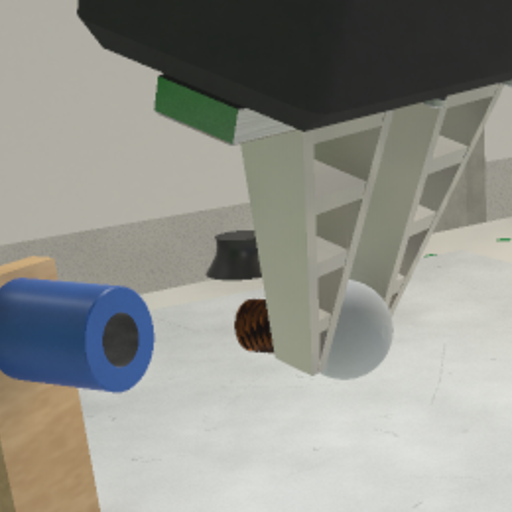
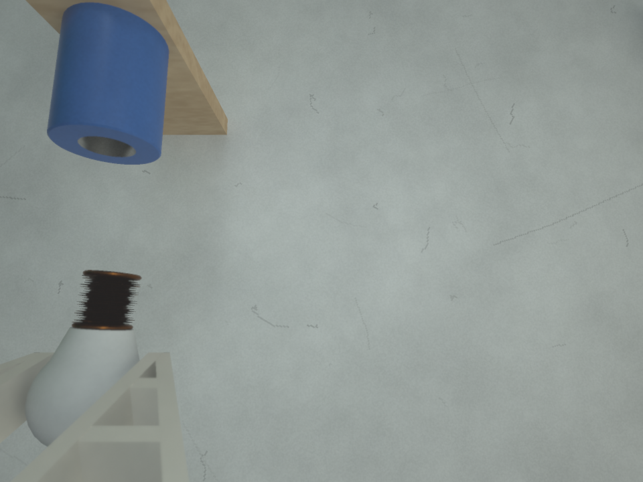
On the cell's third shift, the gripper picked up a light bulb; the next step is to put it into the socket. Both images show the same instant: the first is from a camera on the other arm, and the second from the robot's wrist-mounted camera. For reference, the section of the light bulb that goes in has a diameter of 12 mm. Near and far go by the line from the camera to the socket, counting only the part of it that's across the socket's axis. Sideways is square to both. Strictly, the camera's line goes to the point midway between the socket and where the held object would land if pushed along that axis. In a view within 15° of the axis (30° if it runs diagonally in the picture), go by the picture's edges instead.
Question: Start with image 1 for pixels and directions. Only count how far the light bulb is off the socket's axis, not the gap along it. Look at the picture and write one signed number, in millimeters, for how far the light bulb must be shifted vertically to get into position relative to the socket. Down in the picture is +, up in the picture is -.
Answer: +6.2 mm
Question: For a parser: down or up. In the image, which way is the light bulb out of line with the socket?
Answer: up
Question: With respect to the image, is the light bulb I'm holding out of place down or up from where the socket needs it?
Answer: up
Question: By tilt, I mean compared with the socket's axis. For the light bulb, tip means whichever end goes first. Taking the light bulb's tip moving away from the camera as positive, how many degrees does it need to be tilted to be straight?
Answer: -4°
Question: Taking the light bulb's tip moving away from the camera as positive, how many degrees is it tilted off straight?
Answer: 4°
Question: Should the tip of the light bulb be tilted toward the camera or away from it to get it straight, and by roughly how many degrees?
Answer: Toward the camera, 4°
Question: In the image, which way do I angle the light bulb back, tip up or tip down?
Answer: Tip up
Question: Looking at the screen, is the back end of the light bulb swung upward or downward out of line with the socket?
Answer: upward
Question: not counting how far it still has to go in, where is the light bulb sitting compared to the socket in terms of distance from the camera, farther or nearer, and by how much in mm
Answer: farther, 5.1 mm
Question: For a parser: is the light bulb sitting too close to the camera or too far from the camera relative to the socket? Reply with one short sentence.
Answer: It is too far from the camera.
